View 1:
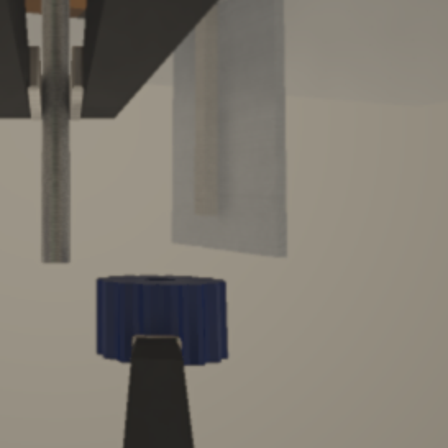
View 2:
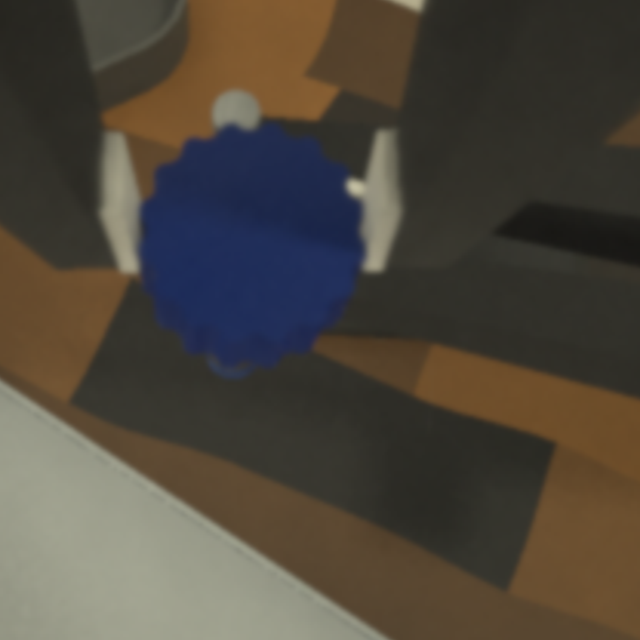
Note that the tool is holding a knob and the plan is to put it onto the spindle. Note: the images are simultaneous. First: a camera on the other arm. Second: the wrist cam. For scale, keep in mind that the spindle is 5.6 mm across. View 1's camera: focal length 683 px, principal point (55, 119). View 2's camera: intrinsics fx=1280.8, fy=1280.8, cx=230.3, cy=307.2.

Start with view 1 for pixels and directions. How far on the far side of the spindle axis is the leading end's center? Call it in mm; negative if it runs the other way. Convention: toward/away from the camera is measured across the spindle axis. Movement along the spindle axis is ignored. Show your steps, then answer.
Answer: View 1: leading end at (160, 279), spindle at (55, 262)
View 2: leading end at (246, 265), spindle at (236, 112)
Let g be the gap along the axis, d the offset away from view 1's camera, and s the offset to the right in view 1
s ≈ 19.6 mm
In view 1 it looks 3.1 mm out along the axis: 1.0 g - 0.09 d + 0.01 s = 3.1
In view 2 it looks 1.4 mm across the axis (right is positive): -1.0 d - 0.04 s = 1.4
Solving: g = 2.7 mm, d = -2.2 mm
=> -2.2

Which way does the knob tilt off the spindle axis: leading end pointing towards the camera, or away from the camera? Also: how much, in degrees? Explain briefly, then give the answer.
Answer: Leading end at (160, 279)
10 mm back along its center line: (161, 335)
If it were straight, that would be at (161, 334)
The difference has a component of 0.5 px towards the camera
At about 1.16 px/mm, that's 0.5 / 1.16 = 0.4 mm
Its back end leans asin(0.4 / 10) = 2° that way, so its leading end points away from the camera
=> away, 2 deg

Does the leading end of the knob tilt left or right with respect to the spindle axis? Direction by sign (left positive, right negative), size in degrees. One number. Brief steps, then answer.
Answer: Leading end at (160, 279)
10 mm back along its center line: (161, 335)
If it were straight, that would be at (161, 334)
The difference has a component of 0.1 px left
At about 5.47 px/mm, that's 0.1 / 5.47 = 0.0 mm
Its back end leans asin(0.0 / 10) = 0° that way
=> 0
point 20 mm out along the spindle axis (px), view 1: (55, 370)
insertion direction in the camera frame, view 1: [0.00, -0.99, 0.11]
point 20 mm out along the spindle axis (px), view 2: (237, 35)
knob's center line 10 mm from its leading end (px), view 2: (251, 239)
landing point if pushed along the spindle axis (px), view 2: (246, 272)
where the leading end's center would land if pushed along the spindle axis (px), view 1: (159, 264)
